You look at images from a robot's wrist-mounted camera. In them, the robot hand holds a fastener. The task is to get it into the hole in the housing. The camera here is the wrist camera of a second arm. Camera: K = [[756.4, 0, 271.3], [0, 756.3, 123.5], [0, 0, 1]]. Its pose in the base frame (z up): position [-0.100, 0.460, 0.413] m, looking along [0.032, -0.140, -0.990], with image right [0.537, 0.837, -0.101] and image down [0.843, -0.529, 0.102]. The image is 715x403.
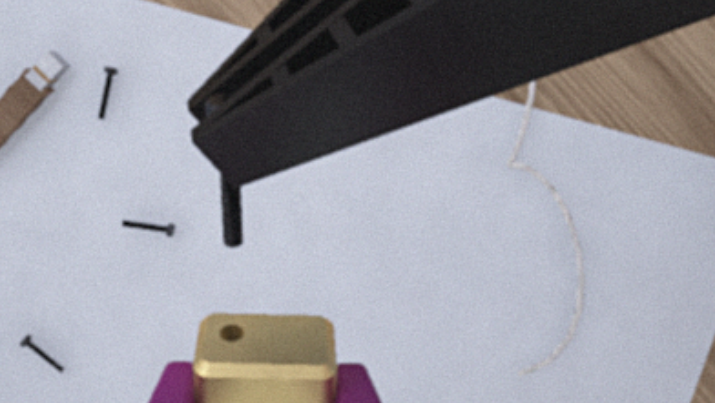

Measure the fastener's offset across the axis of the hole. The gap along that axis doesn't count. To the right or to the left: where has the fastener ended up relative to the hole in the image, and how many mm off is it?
To the right, 0.6 mm

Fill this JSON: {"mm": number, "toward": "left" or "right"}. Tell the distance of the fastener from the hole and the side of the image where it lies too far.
{"mm": 0.6, "toward": "right"}

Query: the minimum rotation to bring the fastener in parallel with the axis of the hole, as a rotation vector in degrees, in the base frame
[1, 3, -2]

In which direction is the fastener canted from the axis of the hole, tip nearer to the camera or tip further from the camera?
nearer

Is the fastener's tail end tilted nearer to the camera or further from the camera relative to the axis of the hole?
further

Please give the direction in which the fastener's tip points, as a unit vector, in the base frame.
[0.80, -0.53, -0.30]

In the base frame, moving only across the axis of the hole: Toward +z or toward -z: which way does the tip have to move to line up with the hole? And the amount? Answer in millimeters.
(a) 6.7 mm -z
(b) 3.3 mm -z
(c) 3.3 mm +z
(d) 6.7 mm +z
c

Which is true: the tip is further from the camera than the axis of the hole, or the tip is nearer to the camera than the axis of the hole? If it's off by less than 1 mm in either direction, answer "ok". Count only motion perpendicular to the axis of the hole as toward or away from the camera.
further

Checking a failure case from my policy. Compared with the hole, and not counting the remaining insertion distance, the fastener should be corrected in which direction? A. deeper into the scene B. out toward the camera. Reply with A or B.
B

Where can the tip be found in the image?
x=233, y=242

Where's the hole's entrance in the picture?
x=231, y=332

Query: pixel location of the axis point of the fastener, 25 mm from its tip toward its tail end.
x=227, y=122

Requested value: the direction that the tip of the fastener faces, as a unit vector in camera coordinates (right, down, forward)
[0.02, 0.92, 0.39]

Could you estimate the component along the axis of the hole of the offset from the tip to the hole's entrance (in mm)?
19.1 mm

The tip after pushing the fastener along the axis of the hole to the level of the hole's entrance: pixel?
x=234, y=320

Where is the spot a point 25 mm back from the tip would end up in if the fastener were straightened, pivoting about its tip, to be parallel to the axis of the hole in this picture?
x=231, y=125
